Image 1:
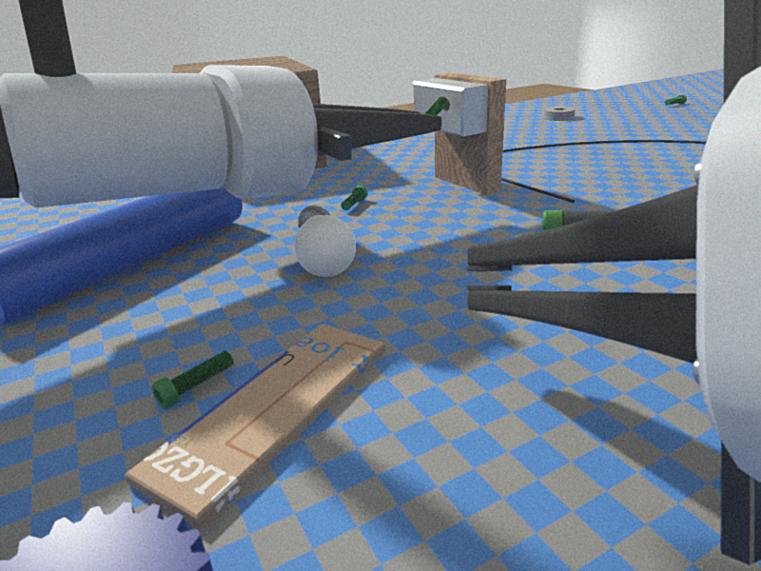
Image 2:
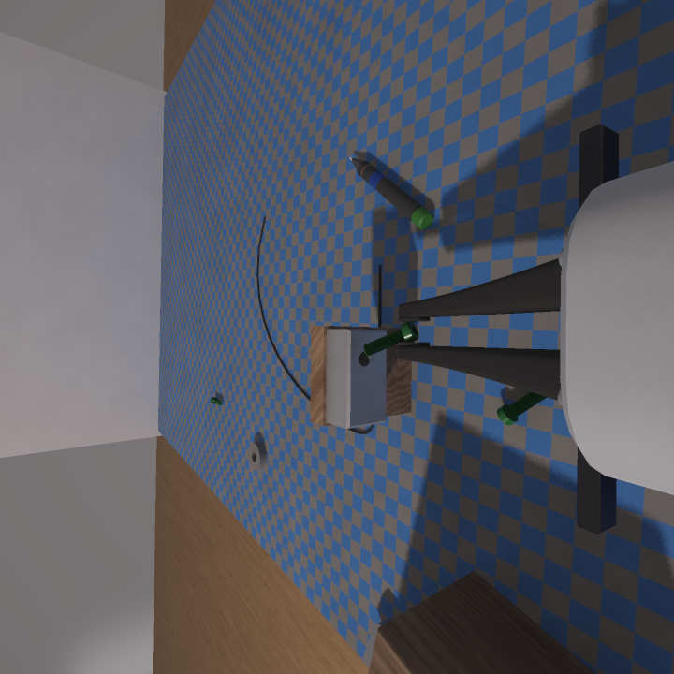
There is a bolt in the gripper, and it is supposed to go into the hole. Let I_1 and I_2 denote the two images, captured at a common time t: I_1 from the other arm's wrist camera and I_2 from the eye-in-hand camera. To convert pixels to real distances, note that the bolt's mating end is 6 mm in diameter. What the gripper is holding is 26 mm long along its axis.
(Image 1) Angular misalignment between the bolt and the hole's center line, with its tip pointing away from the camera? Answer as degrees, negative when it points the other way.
19
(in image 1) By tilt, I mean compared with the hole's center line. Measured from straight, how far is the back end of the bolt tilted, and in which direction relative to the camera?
19°, toward the camera
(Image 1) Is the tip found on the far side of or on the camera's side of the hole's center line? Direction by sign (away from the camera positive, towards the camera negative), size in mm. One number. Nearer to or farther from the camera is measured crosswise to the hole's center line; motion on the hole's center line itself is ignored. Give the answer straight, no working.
-5
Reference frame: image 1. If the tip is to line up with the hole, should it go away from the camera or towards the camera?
away
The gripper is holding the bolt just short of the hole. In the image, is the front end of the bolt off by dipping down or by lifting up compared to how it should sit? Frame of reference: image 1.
up
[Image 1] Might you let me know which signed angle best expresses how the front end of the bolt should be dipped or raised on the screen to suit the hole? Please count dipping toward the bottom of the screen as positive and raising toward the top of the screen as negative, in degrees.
+23°
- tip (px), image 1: (443, 100)
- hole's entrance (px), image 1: (445, 104)
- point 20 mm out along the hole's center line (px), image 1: (417, 109)
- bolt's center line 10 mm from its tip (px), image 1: (435, 109)
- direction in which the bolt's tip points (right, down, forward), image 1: [0.52, -0.67, 0.53]
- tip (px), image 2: (366, 350)
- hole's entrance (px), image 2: (364, 359)
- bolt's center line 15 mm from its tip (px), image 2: (393, 339)
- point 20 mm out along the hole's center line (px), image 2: (393, 361)
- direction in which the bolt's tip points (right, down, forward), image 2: [-0.78, 0.37, 0.50]
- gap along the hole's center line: 5 mm
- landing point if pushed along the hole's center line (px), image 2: (359, 350)
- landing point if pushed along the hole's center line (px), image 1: (450, 99)
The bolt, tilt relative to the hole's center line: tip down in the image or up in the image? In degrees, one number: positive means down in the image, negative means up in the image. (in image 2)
23
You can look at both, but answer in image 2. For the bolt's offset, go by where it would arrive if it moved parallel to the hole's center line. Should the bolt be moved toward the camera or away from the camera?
away from the camera
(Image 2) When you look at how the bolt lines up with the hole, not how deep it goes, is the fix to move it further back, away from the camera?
Yes
